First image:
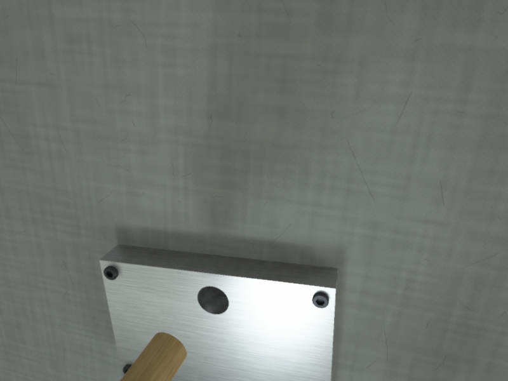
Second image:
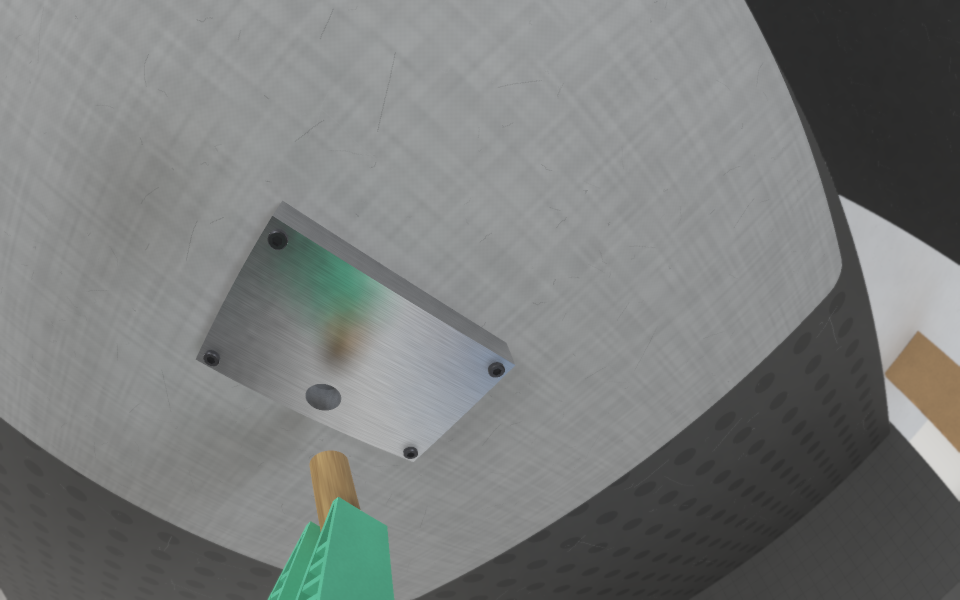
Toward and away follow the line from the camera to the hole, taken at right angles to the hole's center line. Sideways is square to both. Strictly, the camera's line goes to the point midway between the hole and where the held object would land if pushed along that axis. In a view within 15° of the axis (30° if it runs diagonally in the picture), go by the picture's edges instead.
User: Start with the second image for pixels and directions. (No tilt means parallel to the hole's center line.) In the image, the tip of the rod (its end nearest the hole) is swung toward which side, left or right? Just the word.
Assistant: left
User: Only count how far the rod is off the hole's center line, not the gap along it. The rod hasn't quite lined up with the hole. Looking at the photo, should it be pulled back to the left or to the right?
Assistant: It should be pulled back to the left.
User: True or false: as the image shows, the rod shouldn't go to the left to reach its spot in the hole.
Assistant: False
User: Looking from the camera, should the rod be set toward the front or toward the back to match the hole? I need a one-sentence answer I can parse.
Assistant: It should be set toward the front.
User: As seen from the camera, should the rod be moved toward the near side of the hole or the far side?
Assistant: near
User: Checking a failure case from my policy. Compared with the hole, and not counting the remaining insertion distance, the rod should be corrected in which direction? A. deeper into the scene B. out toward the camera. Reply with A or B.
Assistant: B
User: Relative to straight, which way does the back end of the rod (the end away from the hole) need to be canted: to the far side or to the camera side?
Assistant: Far side
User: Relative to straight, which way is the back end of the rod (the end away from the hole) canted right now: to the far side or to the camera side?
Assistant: Camera side
